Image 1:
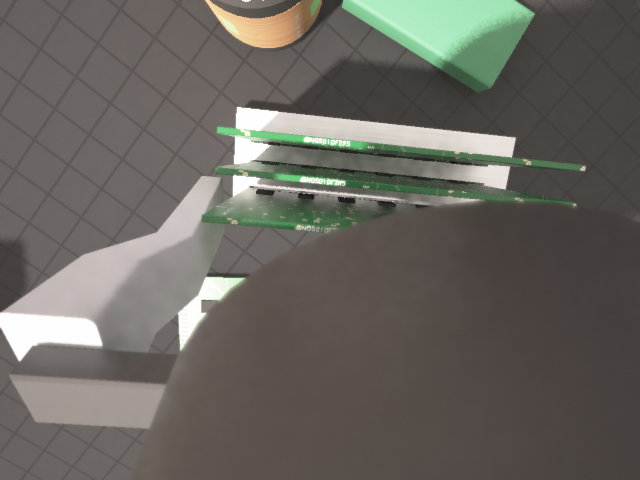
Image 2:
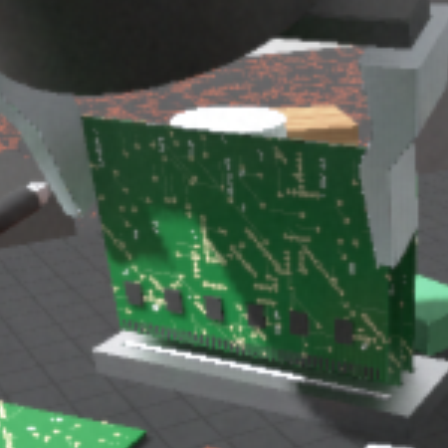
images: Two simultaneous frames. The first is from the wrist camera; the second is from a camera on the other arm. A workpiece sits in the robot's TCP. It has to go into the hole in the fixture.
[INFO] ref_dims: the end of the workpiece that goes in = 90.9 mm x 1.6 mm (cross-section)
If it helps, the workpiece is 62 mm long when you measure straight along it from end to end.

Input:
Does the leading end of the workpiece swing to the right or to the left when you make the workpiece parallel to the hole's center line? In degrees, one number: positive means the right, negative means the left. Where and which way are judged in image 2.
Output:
0
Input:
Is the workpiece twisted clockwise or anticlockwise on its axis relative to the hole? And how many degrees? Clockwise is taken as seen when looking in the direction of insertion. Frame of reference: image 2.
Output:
0°
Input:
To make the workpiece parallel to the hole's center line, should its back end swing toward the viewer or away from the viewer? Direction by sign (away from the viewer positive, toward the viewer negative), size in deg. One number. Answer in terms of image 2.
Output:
0
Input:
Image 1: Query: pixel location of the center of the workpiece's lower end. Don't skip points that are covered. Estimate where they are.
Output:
[367, 201]
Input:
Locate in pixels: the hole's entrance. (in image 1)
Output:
[365, 199]
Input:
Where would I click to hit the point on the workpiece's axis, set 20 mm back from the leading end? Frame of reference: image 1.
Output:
[376, 209]
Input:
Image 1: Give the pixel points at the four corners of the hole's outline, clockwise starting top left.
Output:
[254, 186], [473, 207], [473, 212], [253, 191]
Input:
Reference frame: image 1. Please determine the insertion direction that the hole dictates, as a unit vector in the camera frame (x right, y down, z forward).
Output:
[-0.04, -0.22, 0.98]
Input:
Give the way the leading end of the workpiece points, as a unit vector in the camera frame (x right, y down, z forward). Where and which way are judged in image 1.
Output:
[-0.04, -0.22, 0.97]
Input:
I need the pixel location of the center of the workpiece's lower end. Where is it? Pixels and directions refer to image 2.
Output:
[248, 354]
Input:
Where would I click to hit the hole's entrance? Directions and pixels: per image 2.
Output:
[249, 369]
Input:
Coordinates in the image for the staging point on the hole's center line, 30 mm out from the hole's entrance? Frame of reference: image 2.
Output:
[240, 271]
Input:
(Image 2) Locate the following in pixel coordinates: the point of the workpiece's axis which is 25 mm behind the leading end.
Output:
[240, 272]
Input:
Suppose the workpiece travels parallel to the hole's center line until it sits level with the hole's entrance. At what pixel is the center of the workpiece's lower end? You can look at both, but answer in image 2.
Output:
[250, 369]
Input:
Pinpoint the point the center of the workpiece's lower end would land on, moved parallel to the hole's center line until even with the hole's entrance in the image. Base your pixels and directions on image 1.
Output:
[365, 199]
